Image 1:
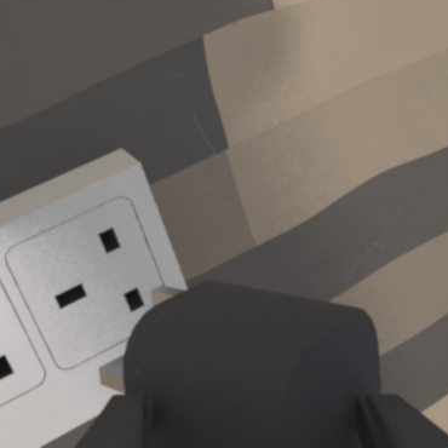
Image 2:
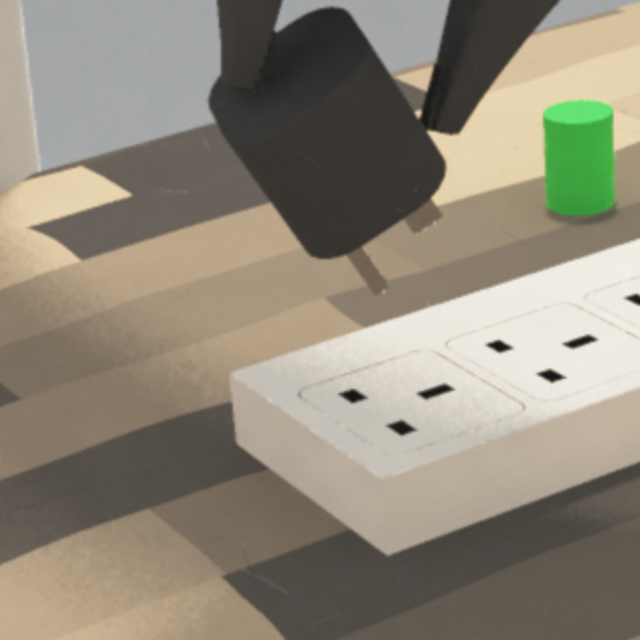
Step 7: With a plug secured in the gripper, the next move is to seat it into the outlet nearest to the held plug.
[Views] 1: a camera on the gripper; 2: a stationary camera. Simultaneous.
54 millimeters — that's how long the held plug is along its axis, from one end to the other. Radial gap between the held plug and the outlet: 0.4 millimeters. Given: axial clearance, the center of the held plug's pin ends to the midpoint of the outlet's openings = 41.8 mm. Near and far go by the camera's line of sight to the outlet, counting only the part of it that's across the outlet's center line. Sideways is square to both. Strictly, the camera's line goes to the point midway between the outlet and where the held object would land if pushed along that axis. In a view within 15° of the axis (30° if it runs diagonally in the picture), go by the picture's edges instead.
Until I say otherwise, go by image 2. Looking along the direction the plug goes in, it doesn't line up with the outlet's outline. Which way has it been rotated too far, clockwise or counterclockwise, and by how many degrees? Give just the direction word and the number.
clockwise 18

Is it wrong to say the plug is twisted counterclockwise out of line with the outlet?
Yes

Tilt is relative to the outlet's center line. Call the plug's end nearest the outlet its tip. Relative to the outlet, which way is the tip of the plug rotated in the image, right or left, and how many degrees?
Right, 25 degrees

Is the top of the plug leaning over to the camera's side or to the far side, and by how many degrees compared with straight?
To the camera's side, 15 degrees.

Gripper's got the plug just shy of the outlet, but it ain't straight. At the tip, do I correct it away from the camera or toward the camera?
Toward
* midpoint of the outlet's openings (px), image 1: (93, 284)
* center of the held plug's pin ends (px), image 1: (133, 355)
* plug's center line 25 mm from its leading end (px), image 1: (214, 382)
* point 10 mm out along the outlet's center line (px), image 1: (102, 299)
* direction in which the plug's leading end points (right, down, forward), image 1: [-0.74, -0.02, 0.67]
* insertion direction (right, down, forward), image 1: [-0.35, -0.23, 0.91]
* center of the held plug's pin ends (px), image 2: (400, 241)
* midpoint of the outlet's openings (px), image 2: (409, 400)
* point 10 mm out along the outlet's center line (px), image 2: (407, 363)
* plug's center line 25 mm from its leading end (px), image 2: (349, 166)
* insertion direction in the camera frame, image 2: [0.10, 0.88, 0.46]
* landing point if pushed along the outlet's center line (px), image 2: (411, 400)
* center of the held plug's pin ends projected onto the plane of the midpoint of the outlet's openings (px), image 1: (92, 284)

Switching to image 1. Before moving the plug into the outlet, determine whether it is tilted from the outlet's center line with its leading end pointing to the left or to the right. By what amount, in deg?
29 degrees left

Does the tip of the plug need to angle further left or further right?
Further right
